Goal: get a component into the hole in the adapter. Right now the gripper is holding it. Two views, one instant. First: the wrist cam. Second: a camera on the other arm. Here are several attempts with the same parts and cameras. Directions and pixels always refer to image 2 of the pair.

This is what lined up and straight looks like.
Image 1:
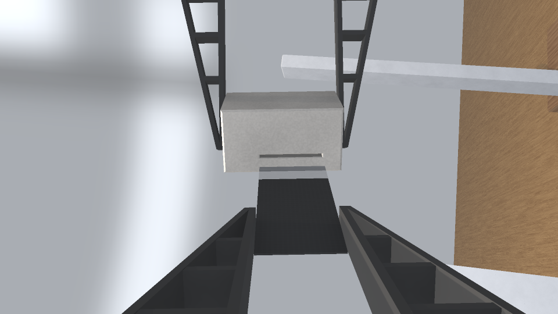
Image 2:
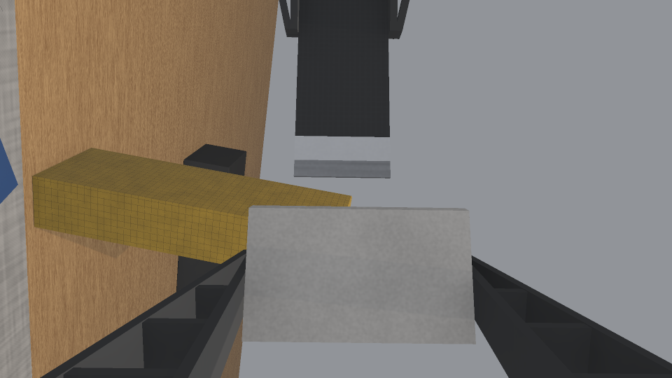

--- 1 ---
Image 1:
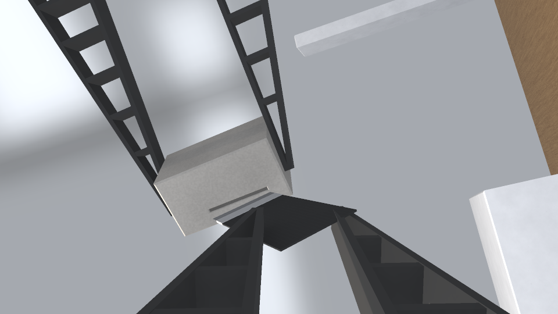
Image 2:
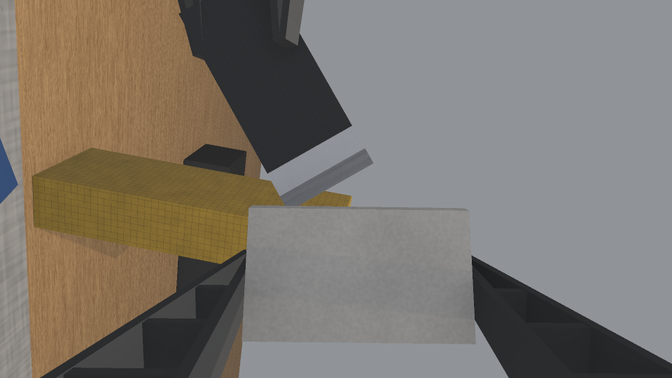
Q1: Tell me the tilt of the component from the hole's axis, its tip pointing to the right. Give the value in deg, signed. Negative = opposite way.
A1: 30
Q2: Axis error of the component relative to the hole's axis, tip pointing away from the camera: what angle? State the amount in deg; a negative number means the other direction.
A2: 11
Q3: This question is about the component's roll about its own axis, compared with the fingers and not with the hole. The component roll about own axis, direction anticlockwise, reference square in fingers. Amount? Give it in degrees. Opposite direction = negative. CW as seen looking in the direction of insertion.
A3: 20
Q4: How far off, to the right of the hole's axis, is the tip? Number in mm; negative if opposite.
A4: -2.6
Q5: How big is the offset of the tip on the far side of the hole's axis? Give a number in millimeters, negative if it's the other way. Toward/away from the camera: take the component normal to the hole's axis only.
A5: -1.1
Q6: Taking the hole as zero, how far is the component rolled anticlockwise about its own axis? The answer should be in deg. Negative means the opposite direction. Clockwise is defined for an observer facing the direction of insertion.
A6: -7
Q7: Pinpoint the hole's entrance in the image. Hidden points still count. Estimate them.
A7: (341, 223)

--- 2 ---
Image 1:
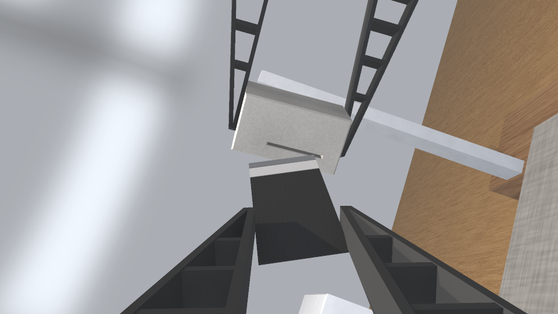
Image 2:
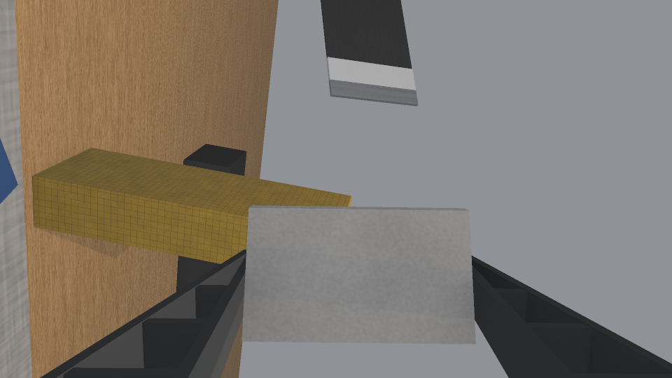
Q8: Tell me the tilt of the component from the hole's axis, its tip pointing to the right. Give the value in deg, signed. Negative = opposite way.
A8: 6
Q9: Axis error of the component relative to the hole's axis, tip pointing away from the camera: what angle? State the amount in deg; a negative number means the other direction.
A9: -5
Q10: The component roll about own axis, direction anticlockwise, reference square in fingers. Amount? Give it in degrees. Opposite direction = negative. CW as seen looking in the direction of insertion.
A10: 5
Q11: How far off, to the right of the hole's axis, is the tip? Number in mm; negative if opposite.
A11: 7.9
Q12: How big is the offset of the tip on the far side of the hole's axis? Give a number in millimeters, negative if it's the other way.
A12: -4.0
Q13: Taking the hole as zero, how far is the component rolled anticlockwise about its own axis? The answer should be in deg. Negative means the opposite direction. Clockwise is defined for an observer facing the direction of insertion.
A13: 21
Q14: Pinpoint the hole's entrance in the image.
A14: (341, 223)

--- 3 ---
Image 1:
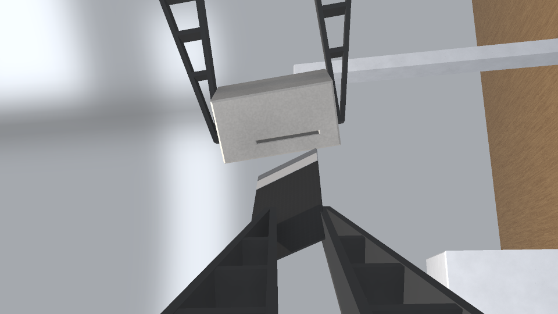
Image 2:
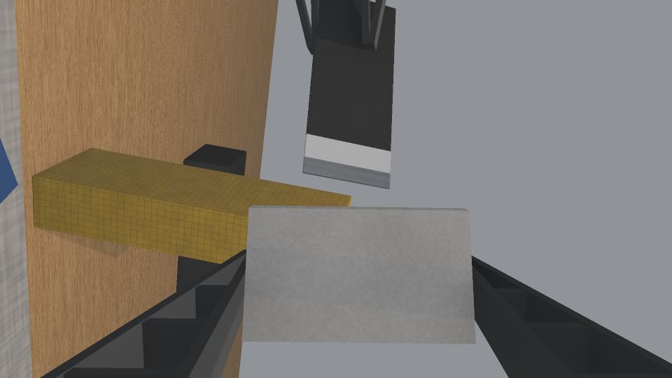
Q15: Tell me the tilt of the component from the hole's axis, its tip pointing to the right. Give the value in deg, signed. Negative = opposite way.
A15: -3
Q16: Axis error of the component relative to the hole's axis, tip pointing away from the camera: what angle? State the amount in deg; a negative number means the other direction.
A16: -4
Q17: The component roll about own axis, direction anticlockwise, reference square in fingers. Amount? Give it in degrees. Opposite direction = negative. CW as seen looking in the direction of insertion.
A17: 28
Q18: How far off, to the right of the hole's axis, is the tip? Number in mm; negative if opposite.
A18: 1.2
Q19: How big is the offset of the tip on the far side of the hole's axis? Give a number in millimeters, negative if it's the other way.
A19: 5.6
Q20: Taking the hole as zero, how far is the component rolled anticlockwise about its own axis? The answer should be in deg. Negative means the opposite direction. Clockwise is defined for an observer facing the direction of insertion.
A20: 19
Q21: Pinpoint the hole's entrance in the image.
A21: (341, 223)
